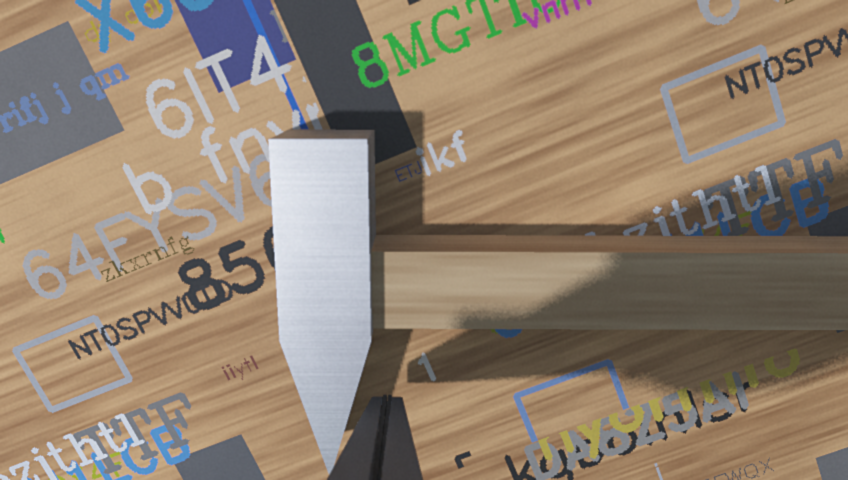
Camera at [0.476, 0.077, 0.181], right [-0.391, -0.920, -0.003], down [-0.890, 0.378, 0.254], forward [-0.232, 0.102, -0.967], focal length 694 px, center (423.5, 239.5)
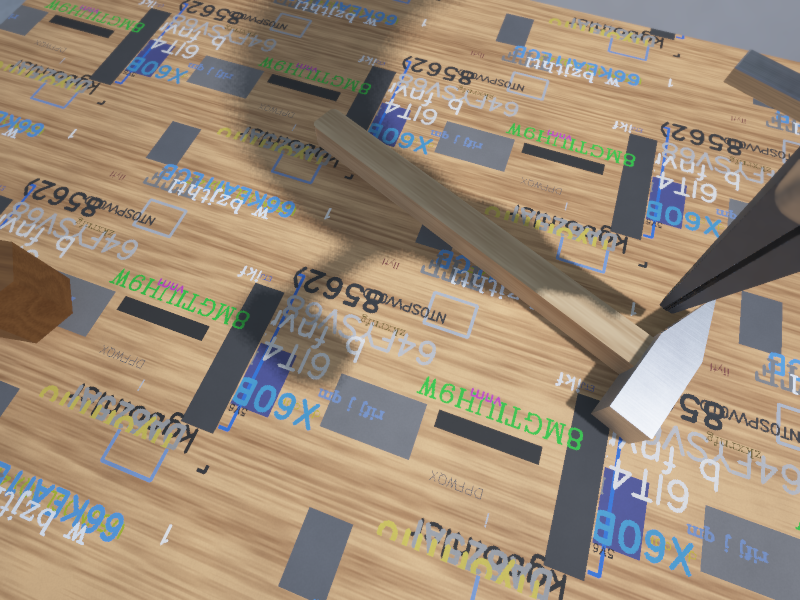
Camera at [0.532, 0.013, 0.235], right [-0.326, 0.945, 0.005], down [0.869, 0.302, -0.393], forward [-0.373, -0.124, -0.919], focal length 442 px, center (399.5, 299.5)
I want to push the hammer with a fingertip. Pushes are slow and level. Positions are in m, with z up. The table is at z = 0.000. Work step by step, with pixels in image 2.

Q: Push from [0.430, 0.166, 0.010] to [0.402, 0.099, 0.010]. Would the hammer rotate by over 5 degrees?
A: Center of mass: [621, 348]
Path: [744, 389] to [621, 301]
Looking along the push, its line passes 0.024 m right of the center of mass.
Pushing on the right turns it counterclockwise.
Answer: Yes.
